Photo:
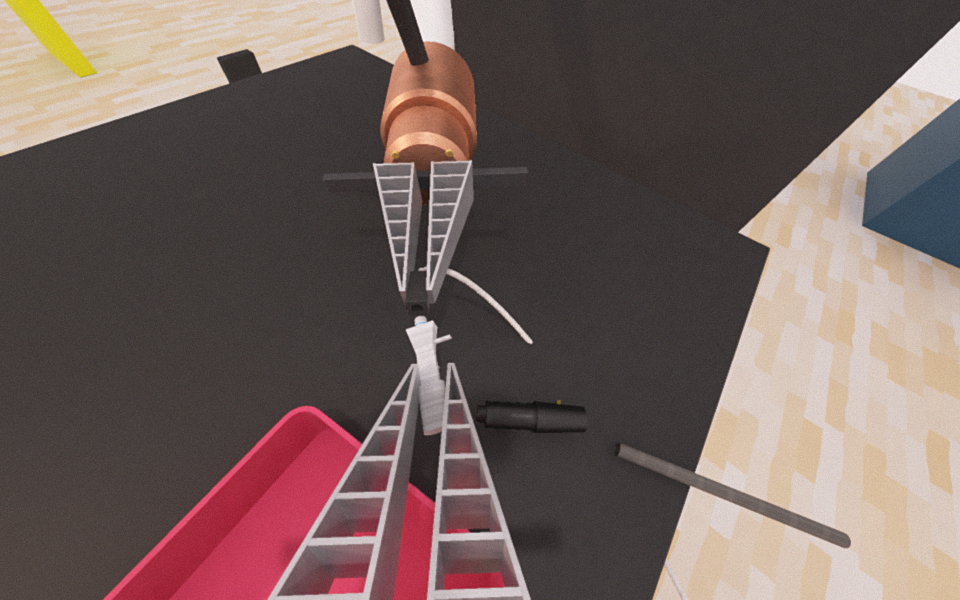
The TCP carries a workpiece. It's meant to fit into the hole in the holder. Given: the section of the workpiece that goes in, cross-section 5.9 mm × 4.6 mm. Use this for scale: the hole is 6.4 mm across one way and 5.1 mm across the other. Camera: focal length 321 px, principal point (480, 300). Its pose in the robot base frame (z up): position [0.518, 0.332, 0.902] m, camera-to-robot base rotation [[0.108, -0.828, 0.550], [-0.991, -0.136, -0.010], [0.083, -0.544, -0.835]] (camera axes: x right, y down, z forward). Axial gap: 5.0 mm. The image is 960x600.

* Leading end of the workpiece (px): (420, 319)
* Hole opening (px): (416, 308)
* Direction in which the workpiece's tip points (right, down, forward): [-0.24, -0.79, 0.57]
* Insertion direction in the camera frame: [-0.03, -0.70, 0.71]
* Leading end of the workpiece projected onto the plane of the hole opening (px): (421, 312)
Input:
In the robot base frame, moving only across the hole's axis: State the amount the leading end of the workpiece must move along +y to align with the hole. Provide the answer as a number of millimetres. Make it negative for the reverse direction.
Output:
2.3
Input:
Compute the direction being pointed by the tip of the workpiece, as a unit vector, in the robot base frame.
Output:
[0.94, 0.34, -0.07]
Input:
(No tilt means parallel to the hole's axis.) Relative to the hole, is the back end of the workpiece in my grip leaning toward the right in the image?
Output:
Yes
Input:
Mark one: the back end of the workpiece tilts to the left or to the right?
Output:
right
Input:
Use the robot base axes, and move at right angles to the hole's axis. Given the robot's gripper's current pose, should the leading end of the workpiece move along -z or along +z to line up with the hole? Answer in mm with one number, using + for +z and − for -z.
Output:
2.5
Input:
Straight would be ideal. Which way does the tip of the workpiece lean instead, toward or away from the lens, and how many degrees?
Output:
Toward the lens, 6°
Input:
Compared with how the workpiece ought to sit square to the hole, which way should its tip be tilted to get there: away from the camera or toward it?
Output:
Away from the camera
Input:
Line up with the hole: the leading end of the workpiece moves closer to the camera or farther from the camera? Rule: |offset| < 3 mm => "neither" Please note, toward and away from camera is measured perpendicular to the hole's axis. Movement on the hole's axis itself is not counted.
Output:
neither
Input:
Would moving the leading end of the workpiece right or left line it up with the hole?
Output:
Left
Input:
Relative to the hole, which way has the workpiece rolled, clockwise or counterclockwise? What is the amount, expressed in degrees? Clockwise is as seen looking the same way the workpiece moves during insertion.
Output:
Can't tell exactly from this view: somewhere between 2 degrees clockwise and 28 degrees counterclockwise. A closer look or another angle would help.
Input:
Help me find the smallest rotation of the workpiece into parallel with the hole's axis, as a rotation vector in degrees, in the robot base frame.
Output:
[-4, 8, -12]
